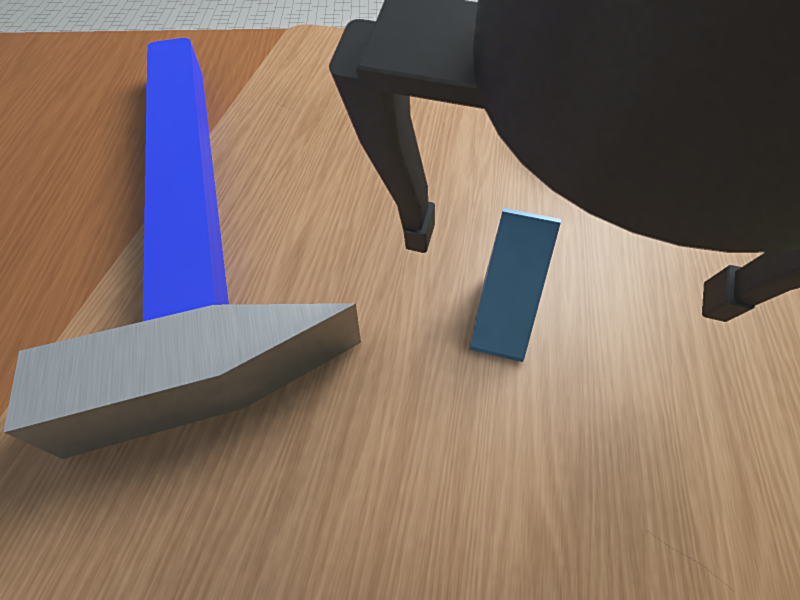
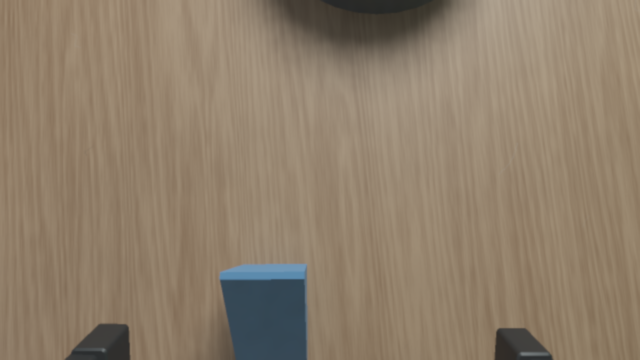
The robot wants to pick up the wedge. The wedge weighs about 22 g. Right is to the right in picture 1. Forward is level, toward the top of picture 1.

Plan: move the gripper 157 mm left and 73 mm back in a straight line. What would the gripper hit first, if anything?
Nothing
